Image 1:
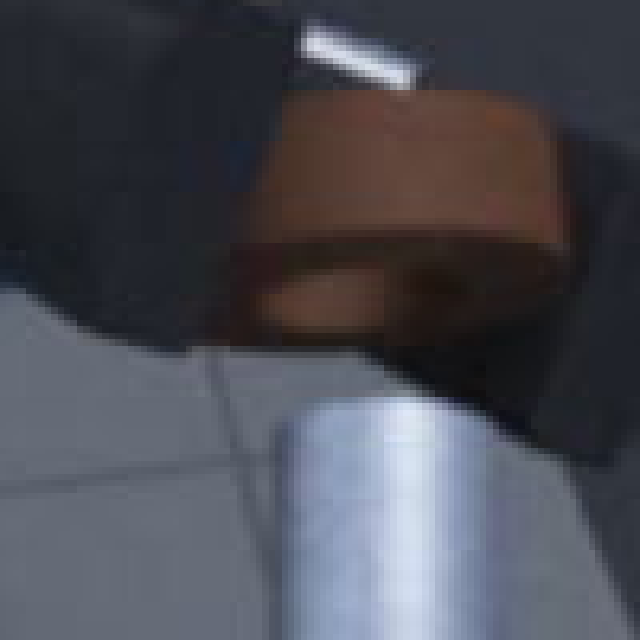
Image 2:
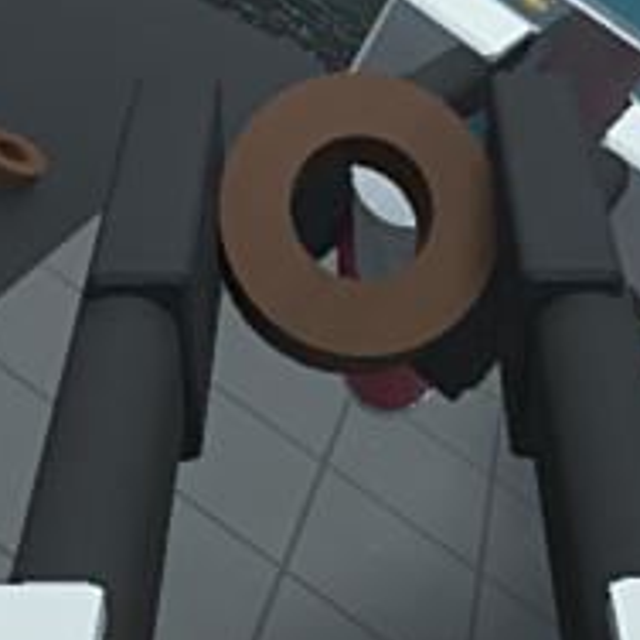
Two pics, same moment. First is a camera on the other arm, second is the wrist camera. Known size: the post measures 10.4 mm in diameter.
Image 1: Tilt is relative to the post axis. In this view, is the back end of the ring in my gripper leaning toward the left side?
Yes
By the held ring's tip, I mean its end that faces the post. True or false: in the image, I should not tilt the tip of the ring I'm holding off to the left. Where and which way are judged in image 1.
False
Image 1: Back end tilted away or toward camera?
toward
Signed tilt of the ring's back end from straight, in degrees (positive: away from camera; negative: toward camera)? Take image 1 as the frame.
-5°
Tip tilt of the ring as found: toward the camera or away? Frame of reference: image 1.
As found, the tip is tilted 5° away from the camera.
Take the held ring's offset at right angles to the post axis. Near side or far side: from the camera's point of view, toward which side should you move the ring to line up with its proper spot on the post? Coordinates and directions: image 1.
Near side
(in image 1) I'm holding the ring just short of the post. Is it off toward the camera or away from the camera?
It's off away from the camera.
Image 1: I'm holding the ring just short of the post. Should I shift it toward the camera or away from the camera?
I should shift it toward the camera.
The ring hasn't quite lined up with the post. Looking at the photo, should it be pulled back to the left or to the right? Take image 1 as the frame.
It should be pulled back to the right.
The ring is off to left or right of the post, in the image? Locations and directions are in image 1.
Left
